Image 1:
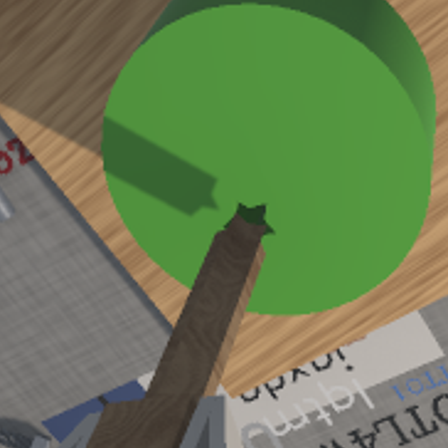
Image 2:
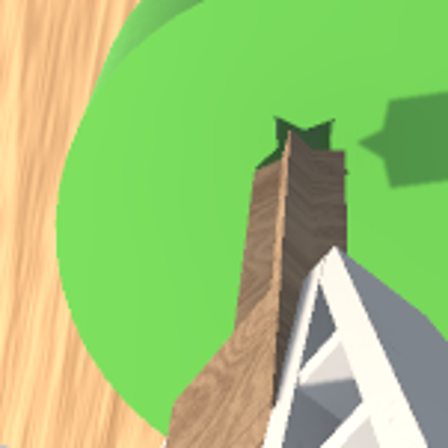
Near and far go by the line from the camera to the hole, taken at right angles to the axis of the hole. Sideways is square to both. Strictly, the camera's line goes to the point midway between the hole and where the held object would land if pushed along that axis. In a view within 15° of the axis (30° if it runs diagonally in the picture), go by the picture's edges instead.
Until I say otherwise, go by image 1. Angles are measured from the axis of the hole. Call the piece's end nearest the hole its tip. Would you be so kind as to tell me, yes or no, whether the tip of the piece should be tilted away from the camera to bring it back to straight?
Yes
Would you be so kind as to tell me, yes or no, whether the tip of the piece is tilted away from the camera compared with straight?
No
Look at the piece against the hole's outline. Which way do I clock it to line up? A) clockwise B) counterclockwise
B
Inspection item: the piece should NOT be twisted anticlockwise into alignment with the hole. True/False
False
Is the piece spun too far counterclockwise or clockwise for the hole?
Clockwise
